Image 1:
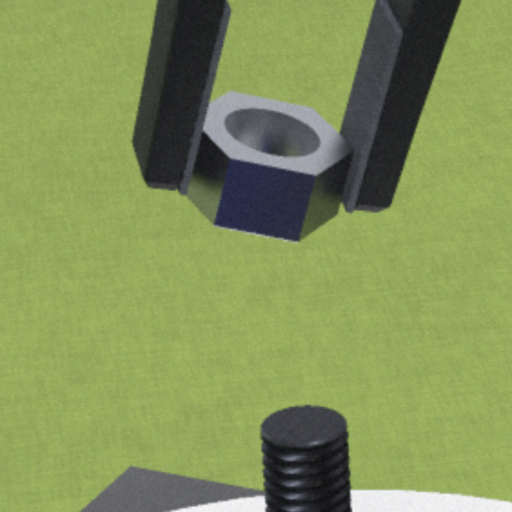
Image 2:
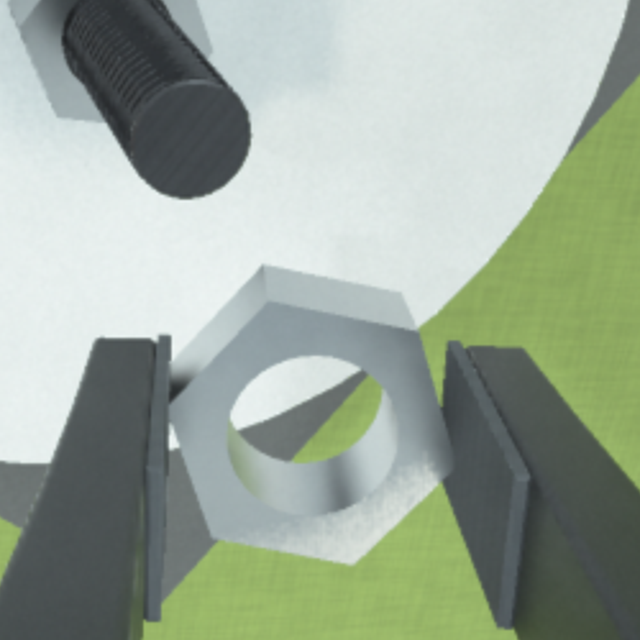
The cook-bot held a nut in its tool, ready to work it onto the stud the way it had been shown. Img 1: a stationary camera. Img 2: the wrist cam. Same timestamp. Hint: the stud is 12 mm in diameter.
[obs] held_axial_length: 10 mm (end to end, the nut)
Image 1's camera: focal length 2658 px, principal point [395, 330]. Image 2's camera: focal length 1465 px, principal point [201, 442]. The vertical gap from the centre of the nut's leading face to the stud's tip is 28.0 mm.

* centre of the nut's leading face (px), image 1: [254, 200]
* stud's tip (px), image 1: [303, 423]
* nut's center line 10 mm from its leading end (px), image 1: [272, 133]
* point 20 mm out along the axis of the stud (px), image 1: [295, 285]
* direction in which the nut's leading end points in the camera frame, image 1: [-0.25, 0.84, 0.49]
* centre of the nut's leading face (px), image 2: [303, 390]
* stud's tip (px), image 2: [192, 141]
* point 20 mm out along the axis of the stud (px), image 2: [253, 226]
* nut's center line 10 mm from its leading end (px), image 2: [312, 436]
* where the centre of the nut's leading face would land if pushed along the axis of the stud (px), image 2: [213, 250]
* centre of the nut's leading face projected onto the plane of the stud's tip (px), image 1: [267, 391]

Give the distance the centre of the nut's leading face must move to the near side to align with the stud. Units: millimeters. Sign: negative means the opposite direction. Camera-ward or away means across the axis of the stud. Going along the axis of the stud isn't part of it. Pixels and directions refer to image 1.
10

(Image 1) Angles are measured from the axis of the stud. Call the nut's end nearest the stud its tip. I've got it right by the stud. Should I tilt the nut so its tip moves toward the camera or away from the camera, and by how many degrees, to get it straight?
Tip toward the camera, 6.3°

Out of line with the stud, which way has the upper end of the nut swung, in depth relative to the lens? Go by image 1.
Toward the lens

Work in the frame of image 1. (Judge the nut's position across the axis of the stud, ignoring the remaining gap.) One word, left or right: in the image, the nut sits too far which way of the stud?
left

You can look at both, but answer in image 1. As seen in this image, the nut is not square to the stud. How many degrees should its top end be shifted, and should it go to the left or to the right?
16.1 degrees, to the left
